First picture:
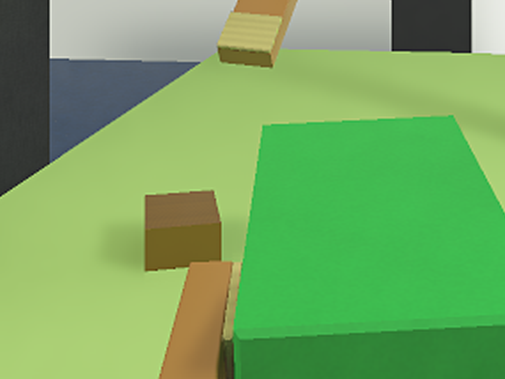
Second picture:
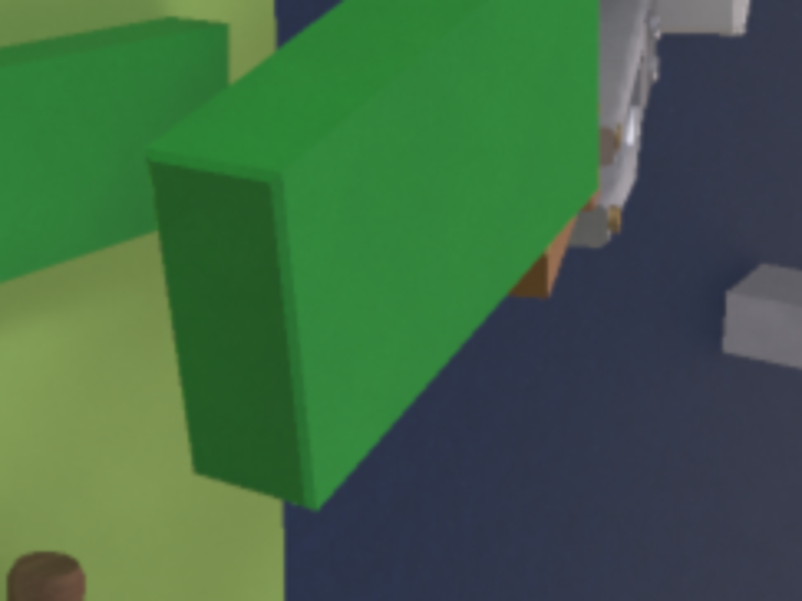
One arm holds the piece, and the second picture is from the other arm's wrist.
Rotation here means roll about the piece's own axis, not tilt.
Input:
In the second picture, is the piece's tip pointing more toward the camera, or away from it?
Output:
Toward
